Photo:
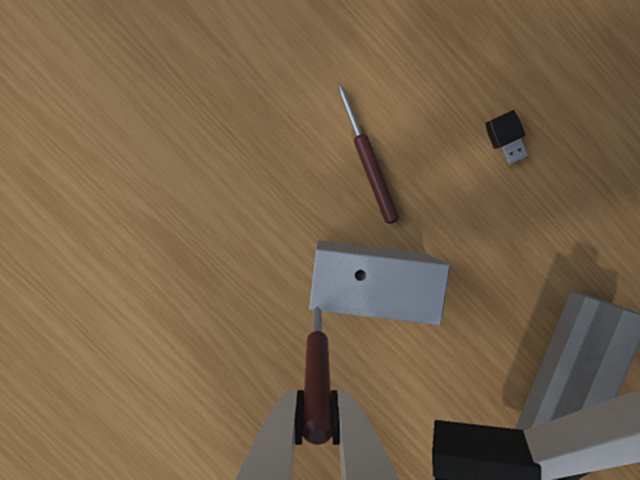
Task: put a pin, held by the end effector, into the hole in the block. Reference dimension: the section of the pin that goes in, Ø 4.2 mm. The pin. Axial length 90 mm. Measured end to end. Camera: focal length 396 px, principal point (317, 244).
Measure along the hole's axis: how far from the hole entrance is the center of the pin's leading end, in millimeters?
Unclear from nearly end-on: probably 0 to 14 mm. A look from the side would settle it.
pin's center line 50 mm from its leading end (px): (317, 361)
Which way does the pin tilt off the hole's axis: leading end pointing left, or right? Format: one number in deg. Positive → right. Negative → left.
-1
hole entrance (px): (360, 275)
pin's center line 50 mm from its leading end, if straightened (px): (314, 339)
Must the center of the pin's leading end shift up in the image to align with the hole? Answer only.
yes
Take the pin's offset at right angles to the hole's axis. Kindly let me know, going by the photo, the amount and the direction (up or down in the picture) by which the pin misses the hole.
Down, 15.7 mm
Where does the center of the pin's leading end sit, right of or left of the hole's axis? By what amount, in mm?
left, 21.9 mm
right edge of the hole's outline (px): (366, 275)
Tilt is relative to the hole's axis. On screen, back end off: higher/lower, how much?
Lower, 11°
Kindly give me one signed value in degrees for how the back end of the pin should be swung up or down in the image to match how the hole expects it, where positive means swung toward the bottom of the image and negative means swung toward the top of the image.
-11°
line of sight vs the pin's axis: 25 deg
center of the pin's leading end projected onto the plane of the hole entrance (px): (317, 305)
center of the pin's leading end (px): (317, 306)
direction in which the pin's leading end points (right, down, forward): [0.00, -0.28, 0.96]
